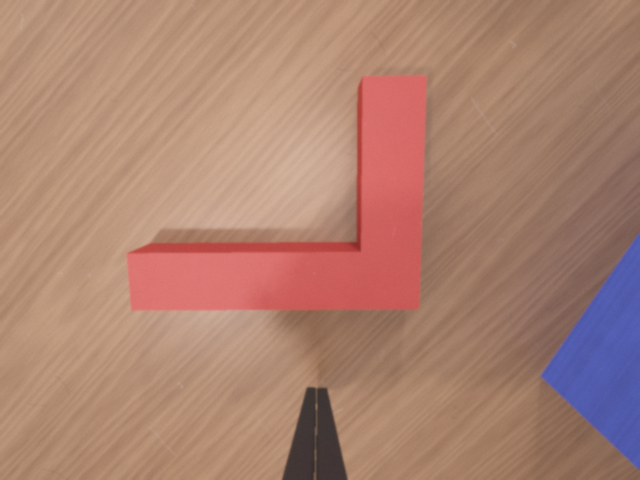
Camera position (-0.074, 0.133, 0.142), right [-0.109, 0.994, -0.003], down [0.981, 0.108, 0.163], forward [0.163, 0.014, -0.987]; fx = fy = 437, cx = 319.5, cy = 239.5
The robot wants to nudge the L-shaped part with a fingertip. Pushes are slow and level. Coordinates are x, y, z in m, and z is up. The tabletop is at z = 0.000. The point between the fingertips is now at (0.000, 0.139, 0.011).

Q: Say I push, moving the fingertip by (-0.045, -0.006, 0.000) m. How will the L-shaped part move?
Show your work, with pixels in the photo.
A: The push goes from (316, 398) to (312, 260).
In the photo, it goes mostly up.
The center of mass is at (316, 236).
The push's line passes through the center of mass.
Pushing up, through the center of mass, slides it with almost no turn.
Answer: It slides along with almost no turn.

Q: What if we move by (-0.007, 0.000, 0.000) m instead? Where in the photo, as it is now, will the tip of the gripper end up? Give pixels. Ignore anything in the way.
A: (318, 378)
